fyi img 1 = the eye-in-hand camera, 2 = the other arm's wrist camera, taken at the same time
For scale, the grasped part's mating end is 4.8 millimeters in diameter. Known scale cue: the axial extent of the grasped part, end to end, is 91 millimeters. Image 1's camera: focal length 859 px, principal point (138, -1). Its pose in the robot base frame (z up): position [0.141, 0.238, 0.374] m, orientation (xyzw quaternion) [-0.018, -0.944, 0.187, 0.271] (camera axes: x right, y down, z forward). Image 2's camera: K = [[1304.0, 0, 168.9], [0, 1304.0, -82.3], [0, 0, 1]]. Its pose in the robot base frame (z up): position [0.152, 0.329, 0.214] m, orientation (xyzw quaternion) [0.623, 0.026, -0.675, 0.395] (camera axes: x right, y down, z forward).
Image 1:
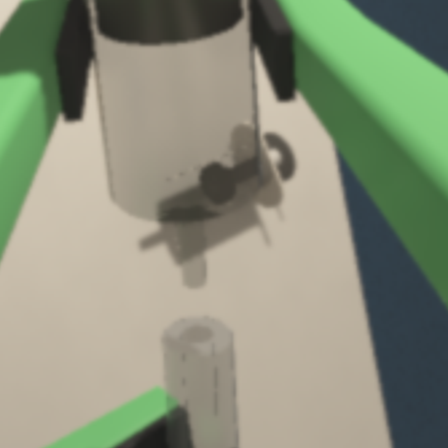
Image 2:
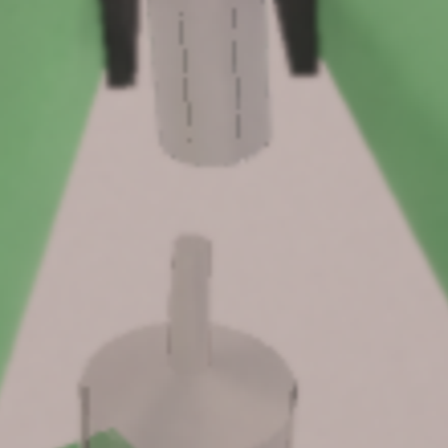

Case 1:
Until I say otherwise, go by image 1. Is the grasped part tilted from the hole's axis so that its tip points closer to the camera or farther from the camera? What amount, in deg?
7.4° farther
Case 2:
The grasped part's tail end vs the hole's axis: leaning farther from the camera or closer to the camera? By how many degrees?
7.4° closer
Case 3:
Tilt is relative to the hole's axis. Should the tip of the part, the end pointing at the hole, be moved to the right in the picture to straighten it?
No
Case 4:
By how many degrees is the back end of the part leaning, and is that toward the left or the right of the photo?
1.9°, toward the left.
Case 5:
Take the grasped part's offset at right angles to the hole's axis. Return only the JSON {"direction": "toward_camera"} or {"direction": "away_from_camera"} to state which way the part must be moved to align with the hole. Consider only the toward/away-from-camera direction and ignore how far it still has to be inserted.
{"direction": "away_from_camera"}
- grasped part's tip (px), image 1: (194, 281)
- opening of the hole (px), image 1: (197, 334)
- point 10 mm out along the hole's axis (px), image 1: (194, 276)
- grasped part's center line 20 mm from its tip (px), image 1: (183, 164)
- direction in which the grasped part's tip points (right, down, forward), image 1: [0.10, 0.95, 0.28]
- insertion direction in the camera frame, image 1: [0.06, 0.99, 0.16]
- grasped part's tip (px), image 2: (191, 243)
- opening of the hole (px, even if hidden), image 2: (214, 137)
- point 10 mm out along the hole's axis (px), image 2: (220, 218)
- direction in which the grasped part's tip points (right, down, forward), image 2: [0.01, -0.95, -0.30]
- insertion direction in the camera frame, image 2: [-0.07, -0.92, -0.39]
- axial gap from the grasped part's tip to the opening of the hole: 11.2 mm
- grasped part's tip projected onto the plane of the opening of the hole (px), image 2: (184, 152)
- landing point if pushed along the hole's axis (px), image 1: (198, 347)
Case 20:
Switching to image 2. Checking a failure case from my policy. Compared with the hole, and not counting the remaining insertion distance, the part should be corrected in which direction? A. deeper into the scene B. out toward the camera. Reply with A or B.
A
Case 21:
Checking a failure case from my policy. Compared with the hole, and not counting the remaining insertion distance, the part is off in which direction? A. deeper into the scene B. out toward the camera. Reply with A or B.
B
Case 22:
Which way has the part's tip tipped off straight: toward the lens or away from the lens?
Away from the lens, by 6.0°.
